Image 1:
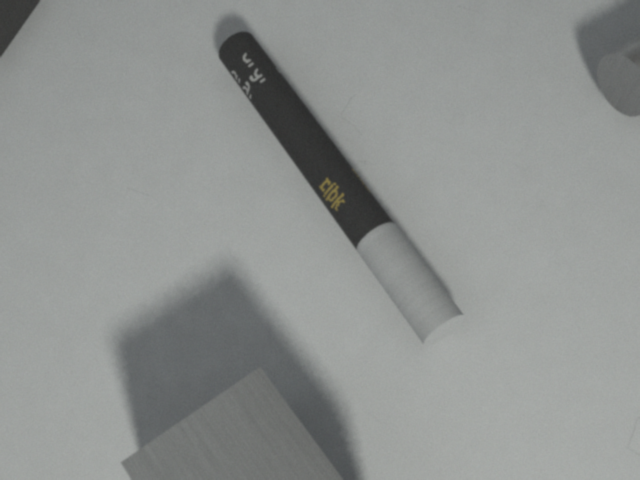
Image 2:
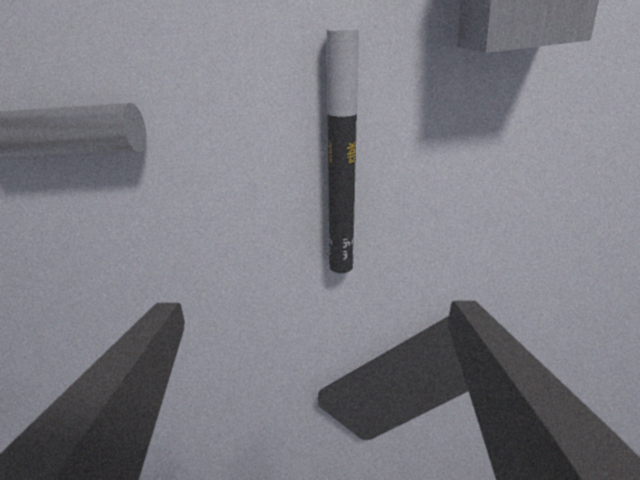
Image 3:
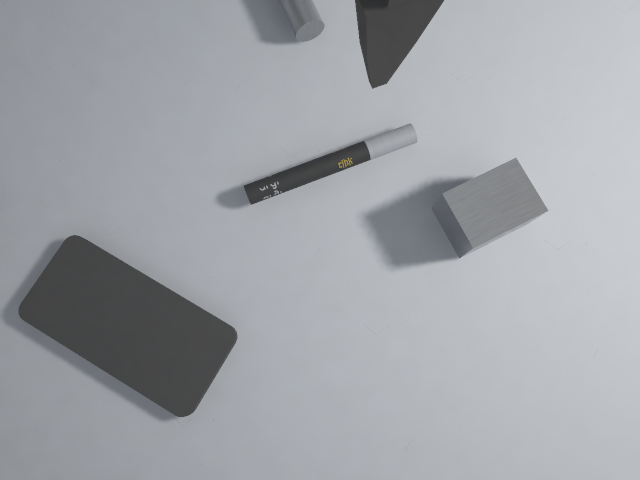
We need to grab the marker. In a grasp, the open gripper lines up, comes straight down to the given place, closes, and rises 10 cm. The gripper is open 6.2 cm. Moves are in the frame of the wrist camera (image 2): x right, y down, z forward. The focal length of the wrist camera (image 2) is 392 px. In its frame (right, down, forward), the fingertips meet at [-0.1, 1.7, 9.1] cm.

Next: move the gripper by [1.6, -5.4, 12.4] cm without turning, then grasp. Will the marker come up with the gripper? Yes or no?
No

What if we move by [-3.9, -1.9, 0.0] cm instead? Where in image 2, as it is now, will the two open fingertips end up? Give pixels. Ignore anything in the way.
[15, 231] and [282, 229]

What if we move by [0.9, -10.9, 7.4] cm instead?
[265, 20] and [412, 20]
